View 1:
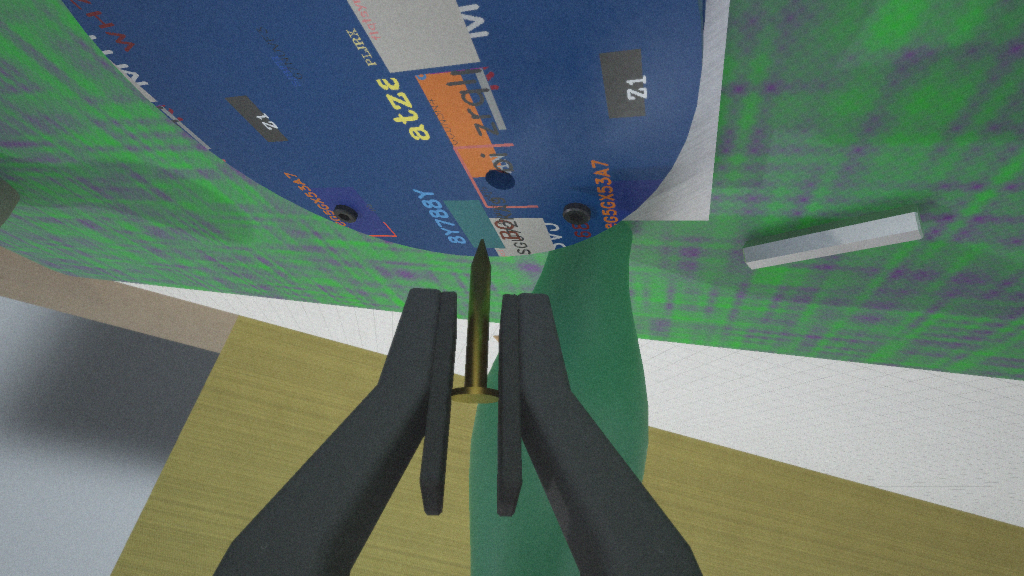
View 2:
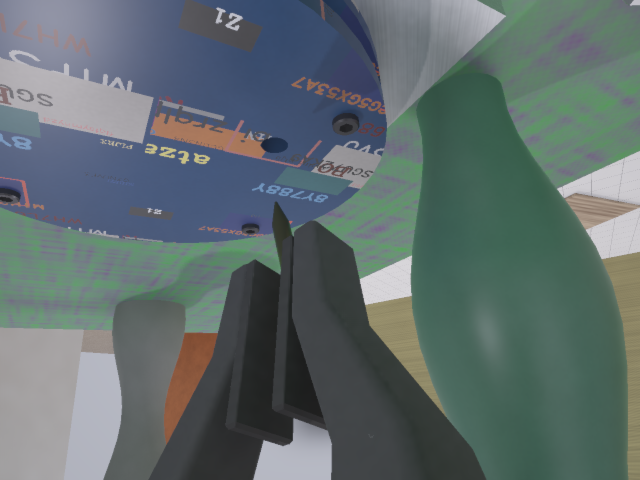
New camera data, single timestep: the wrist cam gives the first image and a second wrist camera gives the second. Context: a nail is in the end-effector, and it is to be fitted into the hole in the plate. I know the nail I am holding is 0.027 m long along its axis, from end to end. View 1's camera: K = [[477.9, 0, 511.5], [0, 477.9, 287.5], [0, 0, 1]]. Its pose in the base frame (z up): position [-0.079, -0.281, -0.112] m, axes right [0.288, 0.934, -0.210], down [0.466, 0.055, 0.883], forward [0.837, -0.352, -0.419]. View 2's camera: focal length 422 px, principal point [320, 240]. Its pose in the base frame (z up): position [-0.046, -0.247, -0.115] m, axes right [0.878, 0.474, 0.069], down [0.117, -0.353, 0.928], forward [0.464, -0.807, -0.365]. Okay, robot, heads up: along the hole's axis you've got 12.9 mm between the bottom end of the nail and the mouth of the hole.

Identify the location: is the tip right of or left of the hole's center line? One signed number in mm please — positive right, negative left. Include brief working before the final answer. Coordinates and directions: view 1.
Tip at [482, 239], hole at [500, 180]
Gap along the axis ≈ 12.9 mm
Pushed straight in, it lands at [499, 179]
Its miss has a component of 1.1 px left
Scale that way ≈ 5.55 px/mm
Offset = 1.1 / 5.55 = 0.2 mm
Answer: -0.2
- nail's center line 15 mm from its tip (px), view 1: [478, 323]
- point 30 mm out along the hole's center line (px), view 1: [457, 333]
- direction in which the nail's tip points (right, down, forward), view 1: [0.02, -0.92, 0.40]
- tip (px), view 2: [275, 202]
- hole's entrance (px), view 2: [274, 145]
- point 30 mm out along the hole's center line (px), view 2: [279, 287]
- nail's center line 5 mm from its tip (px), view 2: [280, 223]
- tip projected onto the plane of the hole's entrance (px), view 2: [273, 145]

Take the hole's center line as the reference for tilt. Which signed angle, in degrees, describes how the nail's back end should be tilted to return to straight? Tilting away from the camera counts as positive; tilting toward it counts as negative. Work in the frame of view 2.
+7°
